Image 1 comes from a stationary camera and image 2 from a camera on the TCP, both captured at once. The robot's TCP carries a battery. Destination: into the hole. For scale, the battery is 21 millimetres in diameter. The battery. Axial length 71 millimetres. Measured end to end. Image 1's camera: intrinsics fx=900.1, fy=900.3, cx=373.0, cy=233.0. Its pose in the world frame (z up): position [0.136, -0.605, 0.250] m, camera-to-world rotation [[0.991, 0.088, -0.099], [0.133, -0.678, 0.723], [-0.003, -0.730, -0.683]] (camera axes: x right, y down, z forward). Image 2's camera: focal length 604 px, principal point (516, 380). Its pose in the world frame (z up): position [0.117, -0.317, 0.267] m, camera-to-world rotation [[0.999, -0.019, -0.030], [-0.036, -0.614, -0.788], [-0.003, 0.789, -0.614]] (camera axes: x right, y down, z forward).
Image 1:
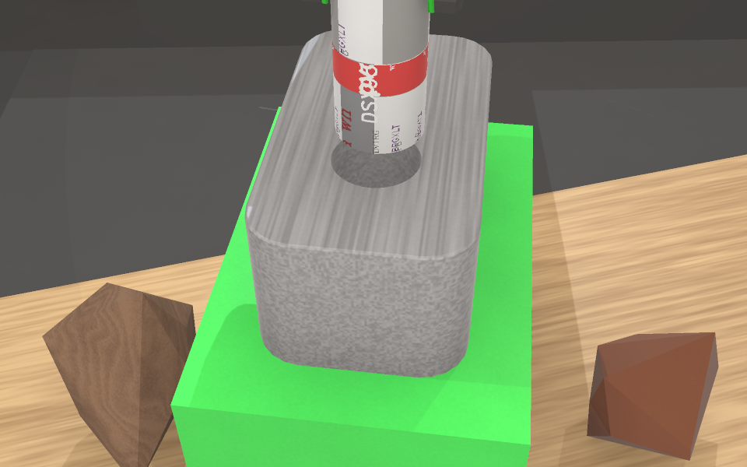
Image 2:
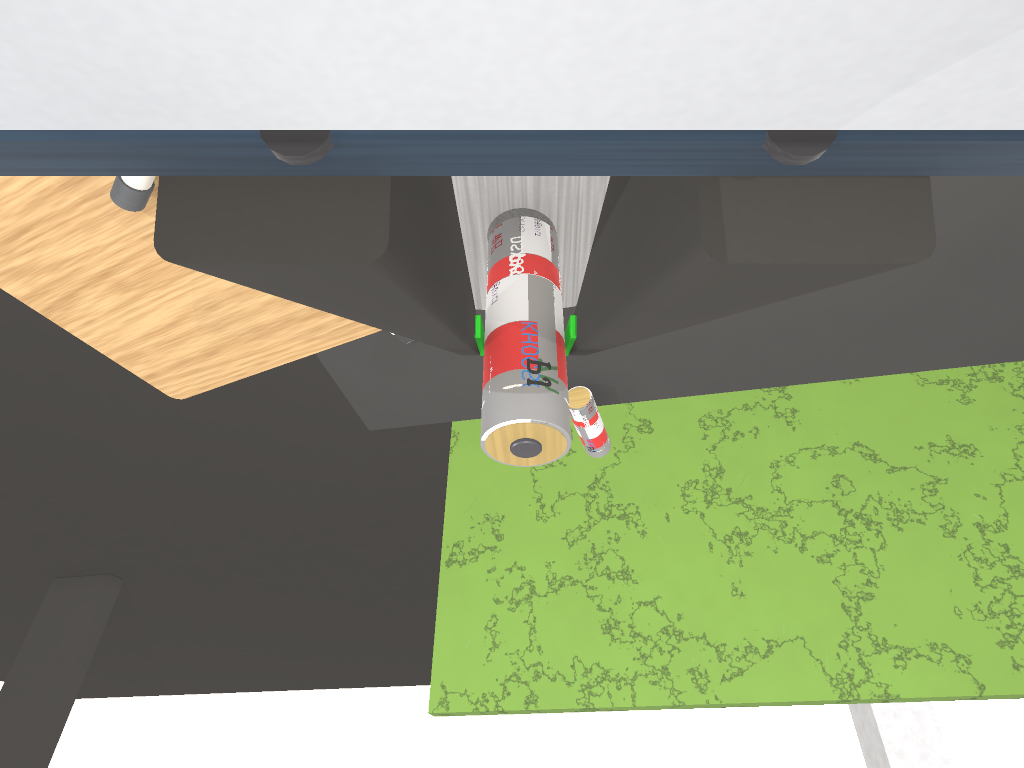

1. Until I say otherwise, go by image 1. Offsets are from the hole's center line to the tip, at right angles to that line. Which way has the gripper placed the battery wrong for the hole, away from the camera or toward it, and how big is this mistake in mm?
Away from the camera, 2.9 mm.
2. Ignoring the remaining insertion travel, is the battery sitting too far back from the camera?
Yes.
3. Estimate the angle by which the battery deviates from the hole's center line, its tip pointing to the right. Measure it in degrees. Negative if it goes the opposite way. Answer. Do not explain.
0
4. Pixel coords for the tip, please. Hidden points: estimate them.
(379, 127)
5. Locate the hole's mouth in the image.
(376, 158)
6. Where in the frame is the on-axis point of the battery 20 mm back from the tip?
(380, 53)
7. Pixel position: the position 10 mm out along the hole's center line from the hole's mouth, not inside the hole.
(376, 124)
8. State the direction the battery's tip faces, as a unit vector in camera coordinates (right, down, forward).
[0.00, 0.72, 0.69]
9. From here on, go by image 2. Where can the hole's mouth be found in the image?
(521, 237)
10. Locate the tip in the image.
(523, 244)
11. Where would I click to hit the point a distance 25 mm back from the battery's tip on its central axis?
(524, 304)
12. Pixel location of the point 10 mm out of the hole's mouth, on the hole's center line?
(521, 258)
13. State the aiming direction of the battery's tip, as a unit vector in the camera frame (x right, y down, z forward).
[0.00, -0.80, 0.60]
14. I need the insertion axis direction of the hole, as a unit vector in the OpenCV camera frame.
[0.00, -0.79, 0.61]
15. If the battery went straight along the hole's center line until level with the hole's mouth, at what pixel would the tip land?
(523, 229)
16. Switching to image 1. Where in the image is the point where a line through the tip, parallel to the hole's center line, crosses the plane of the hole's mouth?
(379, 151)
